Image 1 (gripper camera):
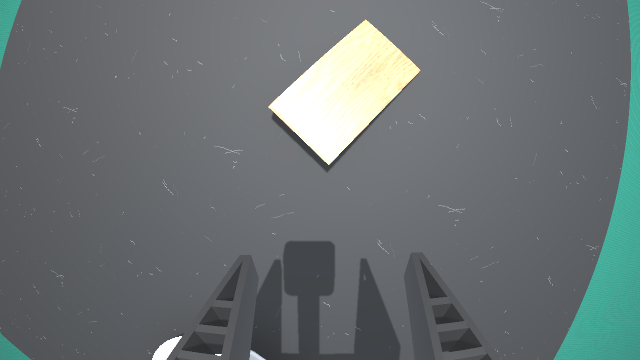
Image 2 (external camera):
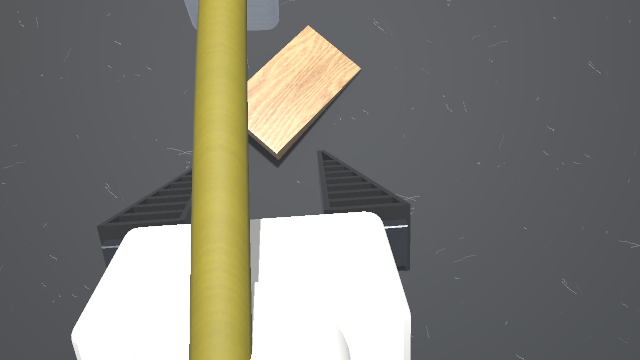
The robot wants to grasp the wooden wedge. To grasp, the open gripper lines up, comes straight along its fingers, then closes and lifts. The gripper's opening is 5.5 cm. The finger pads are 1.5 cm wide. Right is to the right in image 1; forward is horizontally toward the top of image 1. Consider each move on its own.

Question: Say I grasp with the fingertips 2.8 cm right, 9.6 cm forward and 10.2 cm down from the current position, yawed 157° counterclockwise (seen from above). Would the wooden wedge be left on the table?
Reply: Yes.

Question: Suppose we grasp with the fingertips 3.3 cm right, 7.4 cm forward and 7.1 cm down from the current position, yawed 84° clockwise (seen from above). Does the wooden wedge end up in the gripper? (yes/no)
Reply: no

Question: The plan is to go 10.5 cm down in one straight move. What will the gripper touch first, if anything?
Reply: Nothing

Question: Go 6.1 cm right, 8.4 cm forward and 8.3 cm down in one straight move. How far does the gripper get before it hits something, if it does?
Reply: All the way

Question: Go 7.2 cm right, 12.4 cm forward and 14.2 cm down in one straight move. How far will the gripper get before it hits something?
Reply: About 15.2 cm
